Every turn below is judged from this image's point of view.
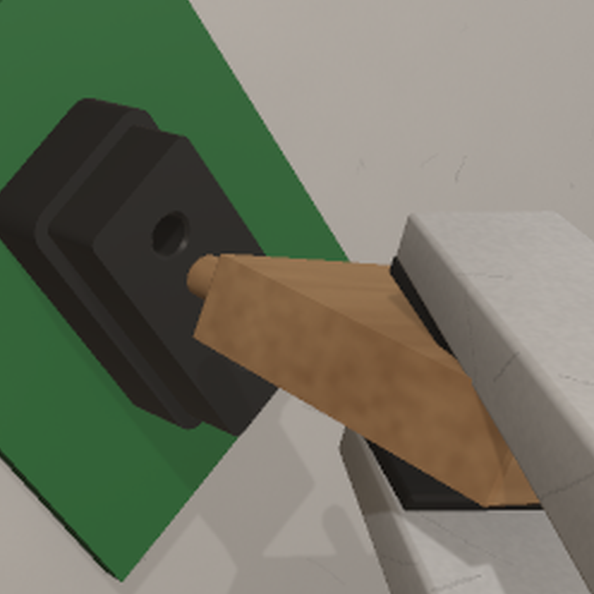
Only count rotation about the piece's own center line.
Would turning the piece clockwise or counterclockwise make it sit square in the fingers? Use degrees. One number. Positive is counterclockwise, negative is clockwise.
18

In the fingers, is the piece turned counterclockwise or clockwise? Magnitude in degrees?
18° clockwise
